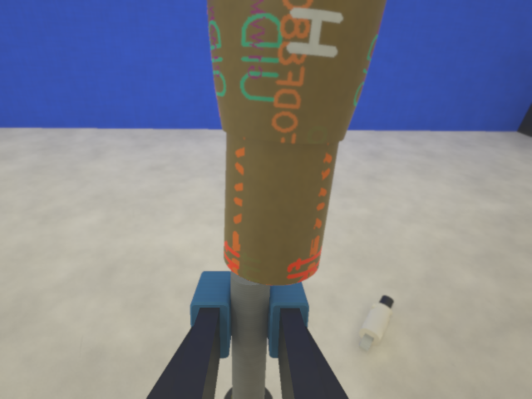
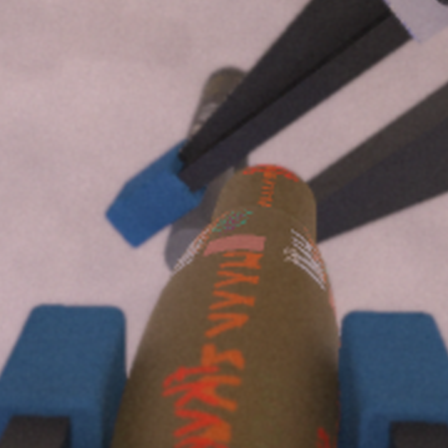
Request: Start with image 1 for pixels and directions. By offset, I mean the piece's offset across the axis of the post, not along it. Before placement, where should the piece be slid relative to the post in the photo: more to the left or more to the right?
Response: It should be slid more to the left.
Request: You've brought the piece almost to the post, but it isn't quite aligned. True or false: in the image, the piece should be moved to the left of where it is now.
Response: True
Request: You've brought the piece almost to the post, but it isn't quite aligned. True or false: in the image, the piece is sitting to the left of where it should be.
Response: False
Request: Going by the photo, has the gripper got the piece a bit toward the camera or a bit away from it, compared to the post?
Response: A bit toward the camera, 19.2 mm.
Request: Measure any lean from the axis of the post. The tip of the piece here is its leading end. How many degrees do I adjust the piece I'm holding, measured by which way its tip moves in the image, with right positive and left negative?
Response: 2.1°
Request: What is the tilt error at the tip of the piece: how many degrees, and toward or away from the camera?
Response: 1.8° toward the camera
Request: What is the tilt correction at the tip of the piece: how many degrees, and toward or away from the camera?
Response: 1.8° away from the camera
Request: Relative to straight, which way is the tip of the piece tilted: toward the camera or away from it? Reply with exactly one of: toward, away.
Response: toward
